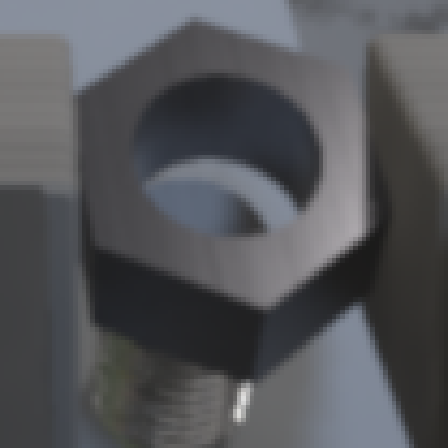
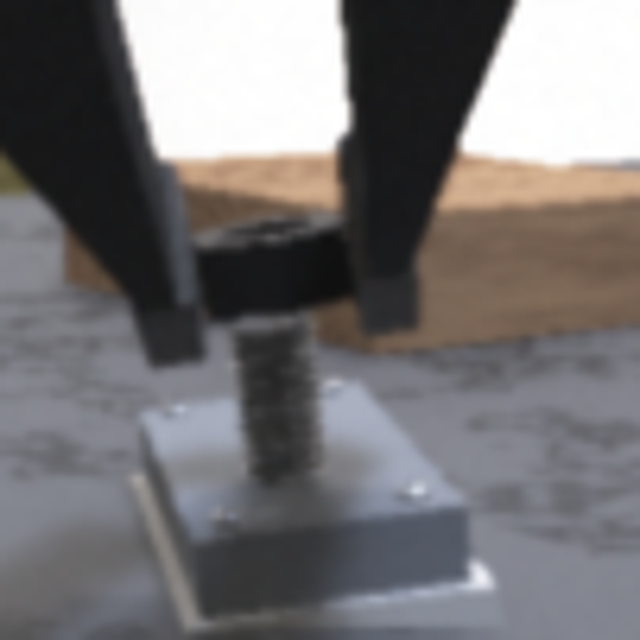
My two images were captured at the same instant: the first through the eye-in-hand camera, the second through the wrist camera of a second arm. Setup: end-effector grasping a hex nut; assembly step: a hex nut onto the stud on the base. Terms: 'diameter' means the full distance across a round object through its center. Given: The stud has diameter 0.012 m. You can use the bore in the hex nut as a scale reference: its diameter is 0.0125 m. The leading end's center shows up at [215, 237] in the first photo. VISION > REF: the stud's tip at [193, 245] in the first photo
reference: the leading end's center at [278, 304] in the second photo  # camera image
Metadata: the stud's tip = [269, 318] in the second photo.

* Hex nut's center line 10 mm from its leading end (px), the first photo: [227, 153]
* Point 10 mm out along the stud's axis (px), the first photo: [209, 163]
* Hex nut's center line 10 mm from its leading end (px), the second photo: [266, 230]
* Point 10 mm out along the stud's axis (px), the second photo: [260, 243]
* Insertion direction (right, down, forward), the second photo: [0.11, 0.99, 0.12]
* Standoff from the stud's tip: 1.7 mm
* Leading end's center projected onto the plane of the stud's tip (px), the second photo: [279, 317]
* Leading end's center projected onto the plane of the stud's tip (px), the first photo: [213, 250]

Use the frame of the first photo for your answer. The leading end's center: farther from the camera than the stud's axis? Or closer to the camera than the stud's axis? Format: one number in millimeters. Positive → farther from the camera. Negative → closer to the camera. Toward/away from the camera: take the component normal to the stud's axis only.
0.0

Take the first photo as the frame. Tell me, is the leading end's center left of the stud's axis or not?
No

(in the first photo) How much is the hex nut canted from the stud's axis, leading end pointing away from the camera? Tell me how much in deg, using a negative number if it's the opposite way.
1
